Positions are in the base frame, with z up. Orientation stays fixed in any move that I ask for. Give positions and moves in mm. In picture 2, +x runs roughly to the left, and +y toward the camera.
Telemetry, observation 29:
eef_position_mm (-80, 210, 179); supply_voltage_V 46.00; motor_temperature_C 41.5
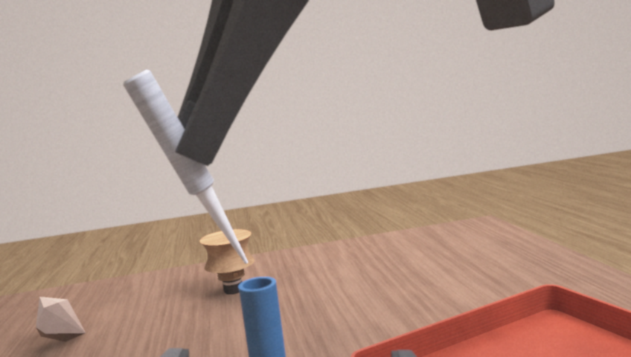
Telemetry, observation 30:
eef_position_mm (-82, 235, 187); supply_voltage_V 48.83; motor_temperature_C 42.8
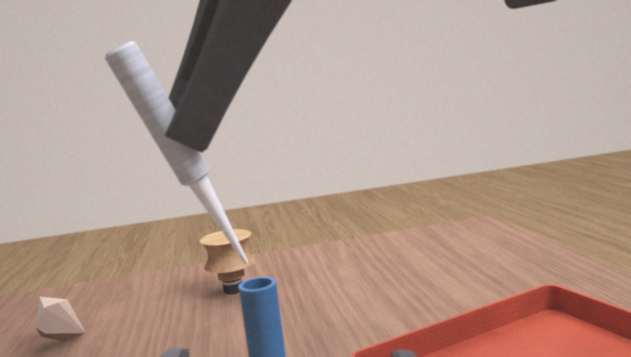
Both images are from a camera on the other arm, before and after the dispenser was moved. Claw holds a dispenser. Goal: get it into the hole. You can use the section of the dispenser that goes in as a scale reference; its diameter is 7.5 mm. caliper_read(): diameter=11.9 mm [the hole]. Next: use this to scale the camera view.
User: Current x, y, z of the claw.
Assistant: (-82, 235, 187)
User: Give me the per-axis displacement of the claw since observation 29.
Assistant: (-2, 25, 8)
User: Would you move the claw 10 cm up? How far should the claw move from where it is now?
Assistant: (0, 0, 100)
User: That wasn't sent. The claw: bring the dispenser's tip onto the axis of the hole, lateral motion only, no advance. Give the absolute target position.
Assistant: (-85, 231, 187)
